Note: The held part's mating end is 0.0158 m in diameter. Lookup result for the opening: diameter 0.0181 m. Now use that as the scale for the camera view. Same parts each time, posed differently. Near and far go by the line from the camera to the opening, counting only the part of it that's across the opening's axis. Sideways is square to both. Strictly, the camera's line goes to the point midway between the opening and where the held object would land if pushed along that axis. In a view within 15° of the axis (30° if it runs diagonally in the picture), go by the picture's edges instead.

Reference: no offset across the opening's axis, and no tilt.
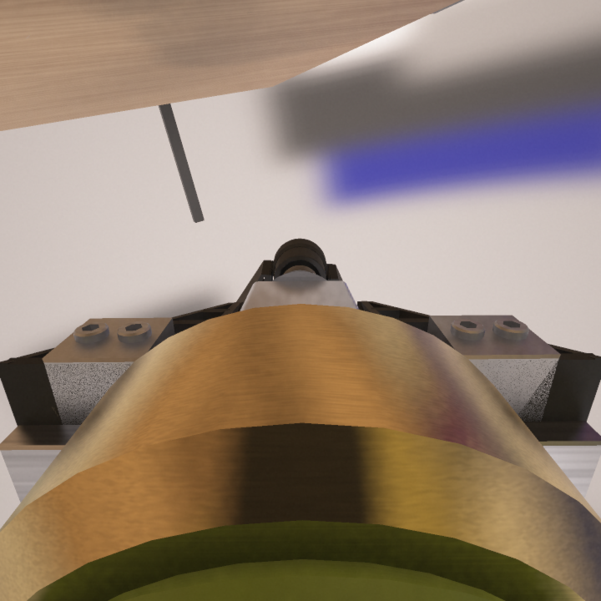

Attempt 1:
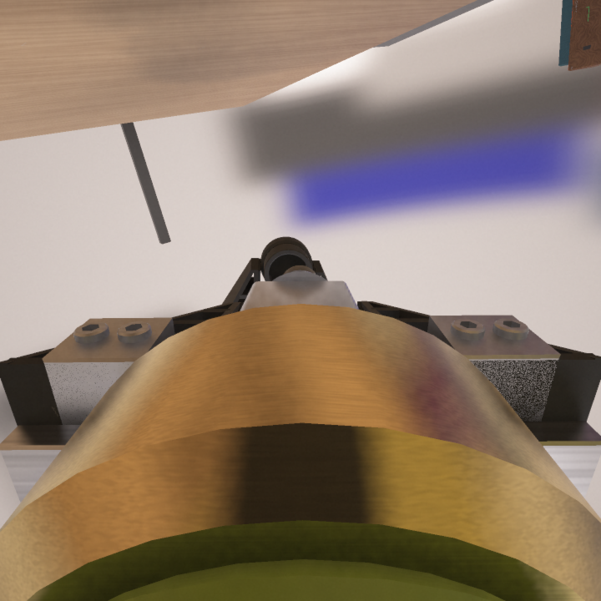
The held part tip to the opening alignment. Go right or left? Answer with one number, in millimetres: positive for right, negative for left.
-3.8
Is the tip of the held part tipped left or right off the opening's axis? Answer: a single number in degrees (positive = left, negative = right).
-6
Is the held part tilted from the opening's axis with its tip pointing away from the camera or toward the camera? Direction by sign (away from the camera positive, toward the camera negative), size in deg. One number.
-2
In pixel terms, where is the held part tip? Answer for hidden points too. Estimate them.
[299, 282]
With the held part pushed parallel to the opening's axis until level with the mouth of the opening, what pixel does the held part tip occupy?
[297, 274]
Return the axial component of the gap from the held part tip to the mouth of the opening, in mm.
13.2 mm

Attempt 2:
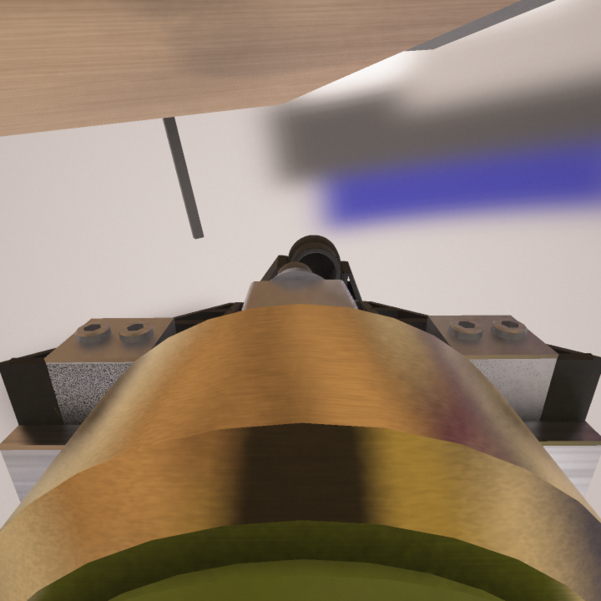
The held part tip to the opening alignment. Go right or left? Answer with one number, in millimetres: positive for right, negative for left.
8.9
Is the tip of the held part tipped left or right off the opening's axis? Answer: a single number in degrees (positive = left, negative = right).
2
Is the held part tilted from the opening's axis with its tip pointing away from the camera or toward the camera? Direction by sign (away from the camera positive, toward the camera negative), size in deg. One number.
-6
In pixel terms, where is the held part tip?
[295, 278]
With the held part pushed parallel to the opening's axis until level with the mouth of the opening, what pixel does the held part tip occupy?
[295, 273]
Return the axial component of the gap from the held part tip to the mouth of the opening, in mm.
8.2 mm

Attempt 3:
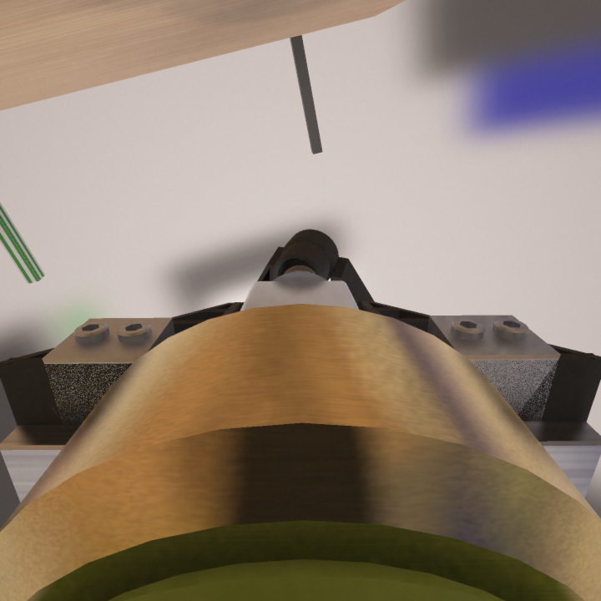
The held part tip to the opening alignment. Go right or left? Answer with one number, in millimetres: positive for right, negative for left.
-2.2
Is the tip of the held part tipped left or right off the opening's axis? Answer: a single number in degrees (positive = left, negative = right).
10
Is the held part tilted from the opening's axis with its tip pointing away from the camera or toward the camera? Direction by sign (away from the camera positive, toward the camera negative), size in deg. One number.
18
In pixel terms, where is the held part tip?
[299, 282]
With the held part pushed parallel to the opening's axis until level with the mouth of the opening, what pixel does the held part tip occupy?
[301, 279]
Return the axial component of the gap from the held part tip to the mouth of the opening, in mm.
2.8 mm

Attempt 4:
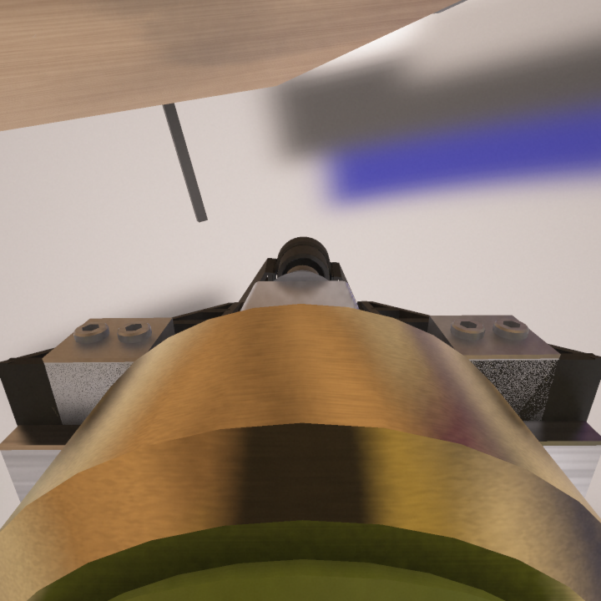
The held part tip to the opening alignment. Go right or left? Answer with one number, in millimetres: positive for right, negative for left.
0.4
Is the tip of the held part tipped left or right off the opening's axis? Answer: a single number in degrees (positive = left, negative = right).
-1
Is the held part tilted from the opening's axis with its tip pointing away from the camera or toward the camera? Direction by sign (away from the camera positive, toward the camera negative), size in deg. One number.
0
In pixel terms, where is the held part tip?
[302, 282]
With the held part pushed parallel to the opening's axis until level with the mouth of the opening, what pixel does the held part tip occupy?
[302, 280]
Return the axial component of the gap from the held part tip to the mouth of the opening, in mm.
2.9 mm

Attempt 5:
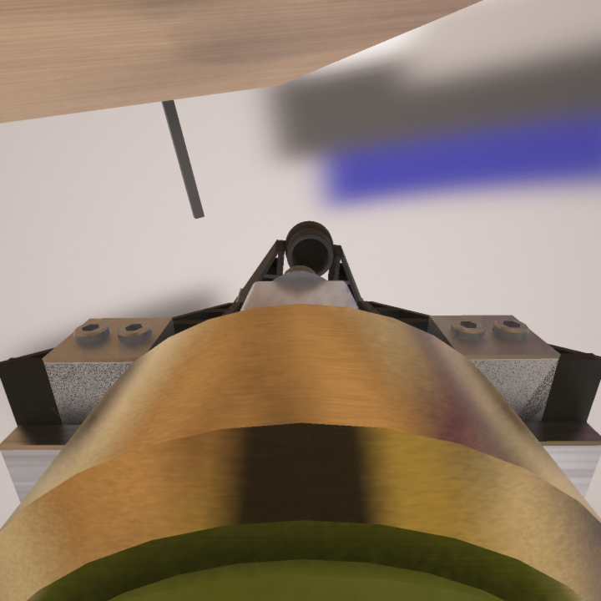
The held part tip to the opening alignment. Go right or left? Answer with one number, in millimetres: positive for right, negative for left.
5.1
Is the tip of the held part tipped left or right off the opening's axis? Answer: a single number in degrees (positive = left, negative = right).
0
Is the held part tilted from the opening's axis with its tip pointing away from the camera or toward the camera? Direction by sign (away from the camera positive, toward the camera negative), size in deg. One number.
0
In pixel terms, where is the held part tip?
[299, 282]
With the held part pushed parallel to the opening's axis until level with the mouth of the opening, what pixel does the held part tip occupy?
[299, 264]
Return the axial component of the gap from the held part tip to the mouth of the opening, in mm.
26.8 mm

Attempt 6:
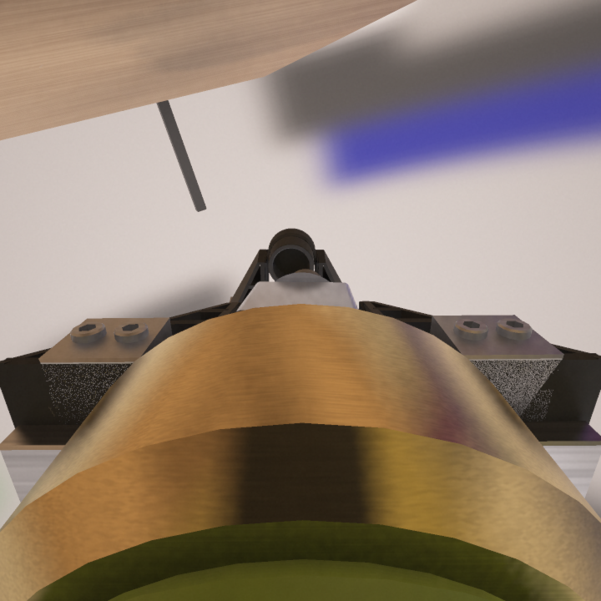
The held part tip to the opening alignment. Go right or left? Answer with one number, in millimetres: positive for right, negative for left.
-6.7
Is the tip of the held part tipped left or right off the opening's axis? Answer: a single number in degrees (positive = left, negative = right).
-3
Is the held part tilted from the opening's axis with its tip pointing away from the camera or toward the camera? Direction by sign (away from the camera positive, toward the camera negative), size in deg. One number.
5
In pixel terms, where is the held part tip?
[305, 286]
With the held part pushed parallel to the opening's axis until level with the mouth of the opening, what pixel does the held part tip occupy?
[304, 265]
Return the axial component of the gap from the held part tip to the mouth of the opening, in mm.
26.4 mm

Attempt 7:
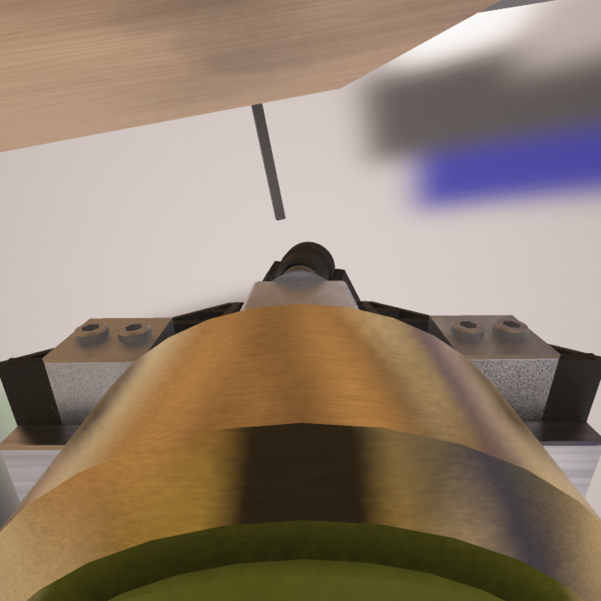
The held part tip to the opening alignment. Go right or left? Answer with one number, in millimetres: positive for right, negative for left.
-1.6
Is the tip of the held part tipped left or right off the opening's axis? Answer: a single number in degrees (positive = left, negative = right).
13
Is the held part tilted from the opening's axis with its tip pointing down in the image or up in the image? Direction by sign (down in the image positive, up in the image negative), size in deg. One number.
0
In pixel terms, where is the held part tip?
[299, 282]
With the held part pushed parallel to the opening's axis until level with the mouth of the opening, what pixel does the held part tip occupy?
[301, 279]
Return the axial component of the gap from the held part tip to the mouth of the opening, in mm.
3.8 mm
